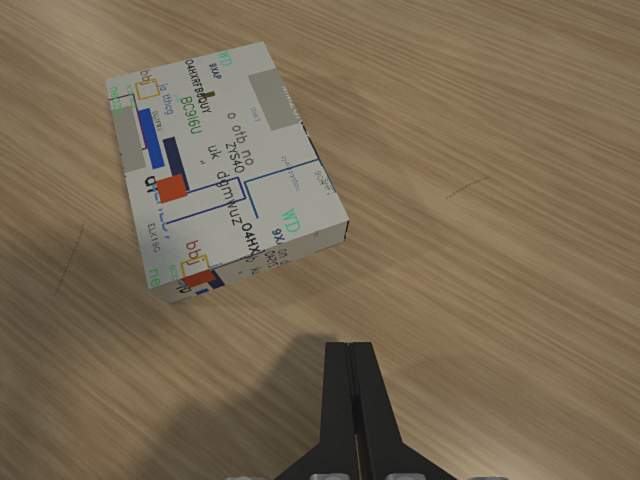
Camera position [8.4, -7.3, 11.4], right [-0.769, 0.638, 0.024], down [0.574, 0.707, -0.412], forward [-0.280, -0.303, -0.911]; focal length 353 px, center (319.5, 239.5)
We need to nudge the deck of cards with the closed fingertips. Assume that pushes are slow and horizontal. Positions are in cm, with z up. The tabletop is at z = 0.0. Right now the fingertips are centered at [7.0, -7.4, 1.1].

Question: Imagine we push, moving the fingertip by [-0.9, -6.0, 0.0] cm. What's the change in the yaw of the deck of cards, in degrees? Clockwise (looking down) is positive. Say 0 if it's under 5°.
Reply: 0

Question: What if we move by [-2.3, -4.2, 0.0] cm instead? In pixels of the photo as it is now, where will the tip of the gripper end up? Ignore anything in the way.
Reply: [314, 211]

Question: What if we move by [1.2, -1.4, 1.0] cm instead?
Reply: [277, 343]

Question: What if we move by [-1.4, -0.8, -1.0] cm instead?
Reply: [360, 316]
